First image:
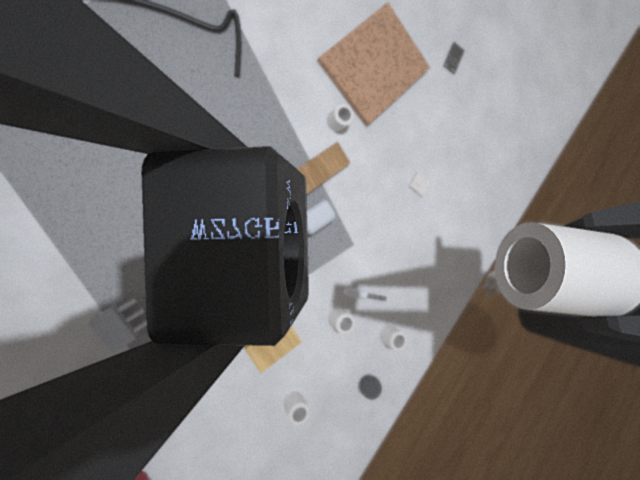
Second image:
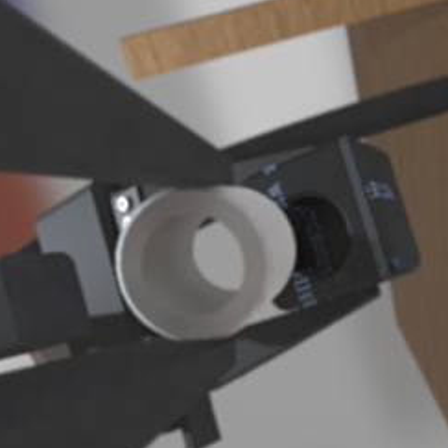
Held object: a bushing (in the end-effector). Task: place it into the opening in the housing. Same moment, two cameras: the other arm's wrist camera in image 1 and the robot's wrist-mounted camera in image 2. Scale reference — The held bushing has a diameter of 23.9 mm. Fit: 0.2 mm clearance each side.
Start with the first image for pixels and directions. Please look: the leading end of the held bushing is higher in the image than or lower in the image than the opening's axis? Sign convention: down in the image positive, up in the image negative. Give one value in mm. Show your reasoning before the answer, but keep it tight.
Leading end at (525, 265), opening at (295, 251)
Gap along the axis ≈ 62.1 mm
Pushed straight in, it lands at (303, 266)
Its miss has a component of 14.9 px down in the image
Scale that way ≈ 3.56 px/mm
Offset = 14.9 / 3.56 = 4.2 mm
Final answer: 4.2
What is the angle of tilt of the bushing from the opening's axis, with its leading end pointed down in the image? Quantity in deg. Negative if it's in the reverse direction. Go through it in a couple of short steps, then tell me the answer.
Leading end at (525, 265)
20 mm back along its center line: (587, 272)
If it were straight, that would be at (605, 264)
The difference has a component of 8.9 px down in the image
At about 3.65 px/mm, that's 8.9 / 3.65 = 2.4 mm
Its tail end leans asin(2.4 / 20) = 7° that way, so its leading end points up in the image
Final answer: -7
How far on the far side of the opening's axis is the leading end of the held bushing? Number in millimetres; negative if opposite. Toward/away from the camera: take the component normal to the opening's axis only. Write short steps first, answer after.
The first image: leading end at (525, 265), opening at (295, 251)
The second image: leading end at (233, 249), opening at (308, 236)
Let g be the gap along the axis, d the offset away from the first image's camera, and s the offset downward in the first image
s ≈ 4.2 mm
In the first image it looks 63.2 mm out along the axis: 0.98 g + 0.19 d = 63.2
In the second image it looks 14.6 mm out along the axis: 0.42 g - 0.9 d - 0.16 s = 14.6
Solving: g = 62.2 mm, d = 12.0 mm
Final answer: 12.0
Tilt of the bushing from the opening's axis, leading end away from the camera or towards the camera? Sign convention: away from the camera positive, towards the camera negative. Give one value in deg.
-17
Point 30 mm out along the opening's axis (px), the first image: (412, 250)
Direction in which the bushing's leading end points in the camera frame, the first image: [-0.98, -0.13, -0.15]
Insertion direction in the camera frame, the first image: [-0.99, 0.02, 0.12]
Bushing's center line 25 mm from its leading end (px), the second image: (192, 265)
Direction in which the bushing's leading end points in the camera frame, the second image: [0.06, -0.12, 0.99]
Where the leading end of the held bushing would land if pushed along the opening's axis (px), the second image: (347, 242)
